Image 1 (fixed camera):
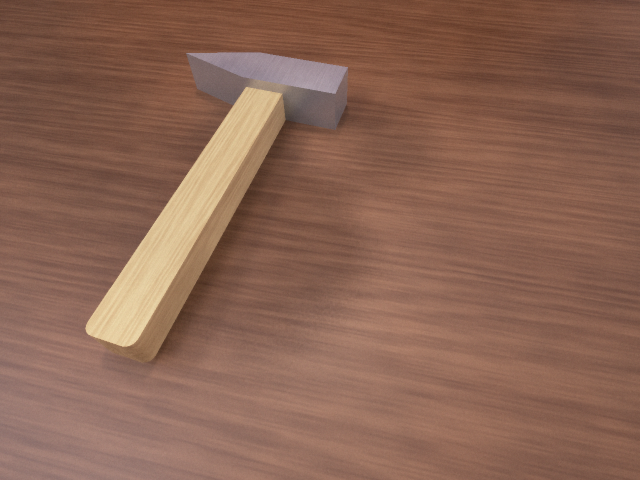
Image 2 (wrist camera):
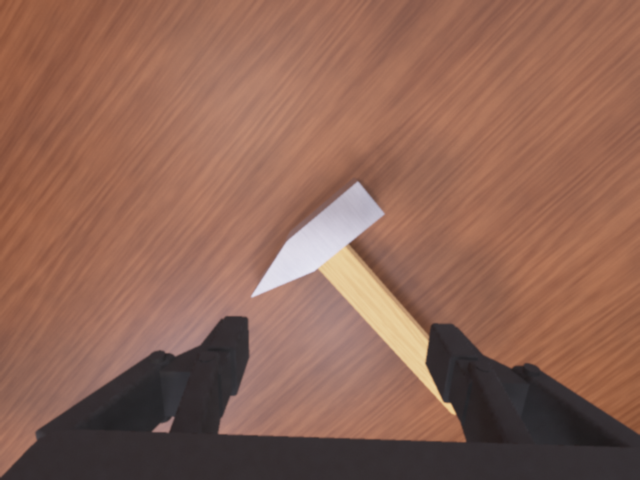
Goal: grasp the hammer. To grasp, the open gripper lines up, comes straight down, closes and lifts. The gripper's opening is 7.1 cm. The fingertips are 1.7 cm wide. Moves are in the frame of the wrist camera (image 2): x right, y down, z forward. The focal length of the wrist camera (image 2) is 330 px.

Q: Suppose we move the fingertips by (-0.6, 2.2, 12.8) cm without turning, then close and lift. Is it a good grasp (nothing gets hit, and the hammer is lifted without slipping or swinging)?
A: No

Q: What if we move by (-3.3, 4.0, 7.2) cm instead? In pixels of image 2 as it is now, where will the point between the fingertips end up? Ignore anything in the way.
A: (278, 369)

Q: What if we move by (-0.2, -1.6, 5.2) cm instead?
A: (330, 283)
